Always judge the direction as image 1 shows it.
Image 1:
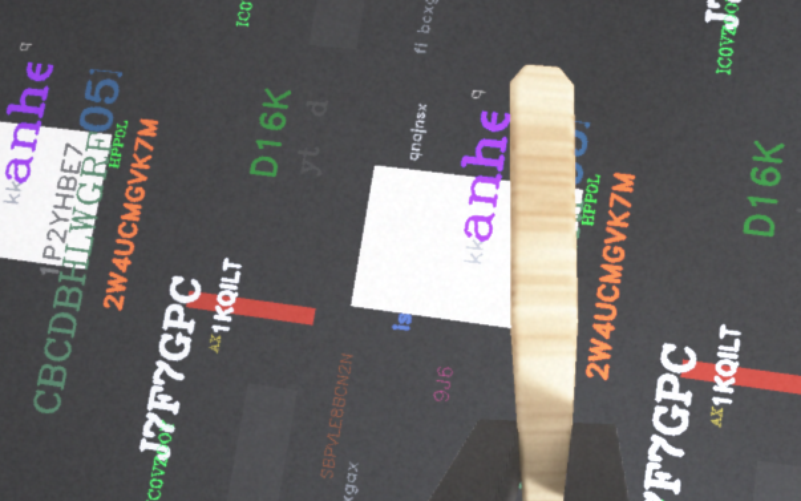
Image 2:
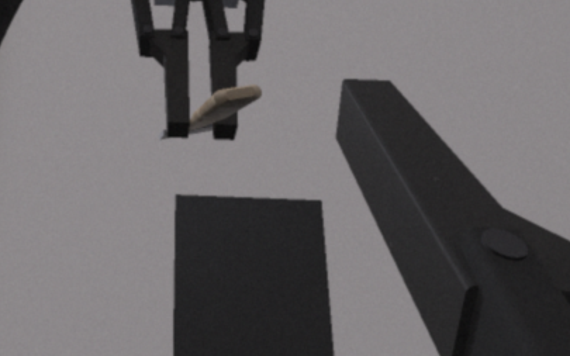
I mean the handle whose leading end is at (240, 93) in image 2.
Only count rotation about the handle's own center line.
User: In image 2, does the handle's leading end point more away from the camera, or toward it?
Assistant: toward
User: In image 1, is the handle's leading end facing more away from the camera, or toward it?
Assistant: away
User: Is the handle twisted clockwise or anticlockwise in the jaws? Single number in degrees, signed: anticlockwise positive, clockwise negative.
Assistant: -12
